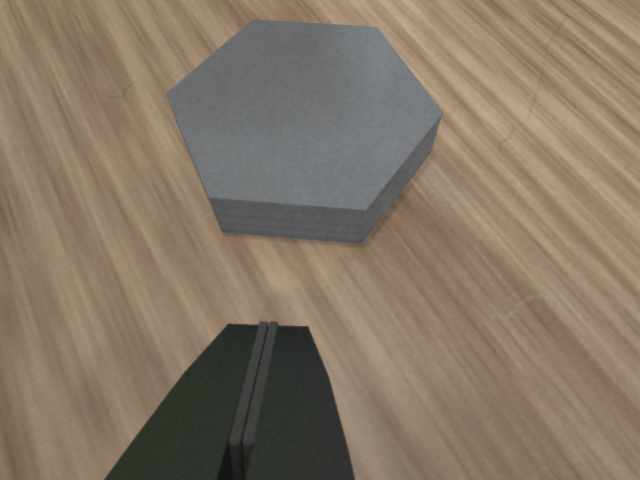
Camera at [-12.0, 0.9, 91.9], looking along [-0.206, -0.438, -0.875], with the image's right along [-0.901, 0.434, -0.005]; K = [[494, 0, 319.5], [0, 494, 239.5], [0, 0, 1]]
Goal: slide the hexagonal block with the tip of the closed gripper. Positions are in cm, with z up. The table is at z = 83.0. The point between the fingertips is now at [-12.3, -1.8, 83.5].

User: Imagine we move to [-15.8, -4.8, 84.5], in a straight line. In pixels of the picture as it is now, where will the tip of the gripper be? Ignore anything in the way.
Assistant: [371, 118]

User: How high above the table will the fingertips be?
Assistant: 1.5 cm

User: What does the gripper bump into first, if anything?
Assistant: The hexagonal block

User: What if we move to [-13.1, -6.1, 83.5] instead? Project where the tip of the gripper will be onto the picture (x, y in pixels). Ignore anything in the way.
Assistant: [226, 150]

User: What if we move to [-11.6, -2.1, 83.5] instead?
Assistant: [226, 342]

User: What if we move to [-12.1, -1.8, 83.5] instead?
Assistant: [259, 348]
